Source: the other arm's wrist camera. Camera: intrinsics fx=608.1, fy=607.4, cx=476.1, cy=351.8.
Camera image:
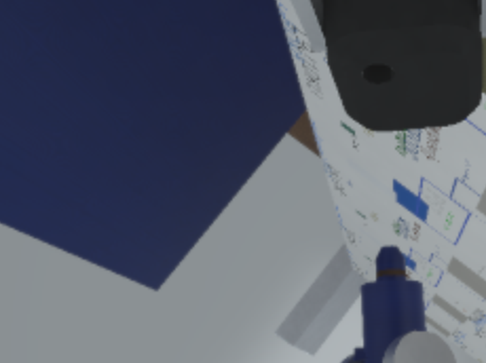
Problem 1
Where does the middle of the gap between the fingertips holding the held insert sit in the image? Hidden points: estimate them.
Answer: [391, 342]

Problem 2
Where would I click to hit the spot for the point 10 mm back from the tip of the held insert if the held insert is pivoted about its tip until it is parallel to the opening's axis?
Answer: [395, 320]

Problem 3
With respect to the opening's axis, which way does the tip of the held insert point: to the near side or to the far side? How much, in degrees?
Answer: 6 degrees to the near side

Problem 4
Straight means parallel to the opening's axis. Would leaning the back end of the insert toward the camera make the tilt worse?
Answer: No

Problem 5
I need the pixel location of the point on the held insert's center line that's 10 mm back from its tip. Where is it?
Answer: [394, 321]

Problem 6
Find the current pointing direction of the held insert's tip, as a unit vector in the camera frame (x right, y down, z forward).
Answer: [-0.07, -0.99, 0.07]

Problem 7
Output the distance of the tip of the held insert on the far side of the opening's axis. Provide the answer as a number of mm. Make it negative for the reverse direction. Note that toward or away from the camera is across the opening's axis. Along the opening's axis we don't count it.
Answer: -3.5

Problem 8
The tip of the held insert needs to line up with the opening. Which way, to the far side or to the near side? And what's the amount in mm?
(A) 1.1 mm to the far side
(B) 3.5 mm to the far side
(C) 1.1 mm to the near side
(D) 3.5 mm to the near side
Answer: B

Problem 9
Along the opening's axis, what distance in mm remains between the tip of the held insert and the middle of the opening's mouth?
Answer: 28.2 mm

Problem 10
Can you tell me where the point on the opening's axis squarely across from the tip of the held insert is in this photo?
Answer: [394, 256]

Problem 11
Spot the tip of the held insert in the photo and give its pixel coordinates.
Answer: [389, 247]

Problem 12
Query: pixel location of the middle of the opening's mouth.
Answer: [378, 74]

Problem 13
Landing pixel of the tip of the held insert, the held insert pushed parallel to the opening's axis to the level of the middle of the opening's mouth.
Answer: [373, 58]
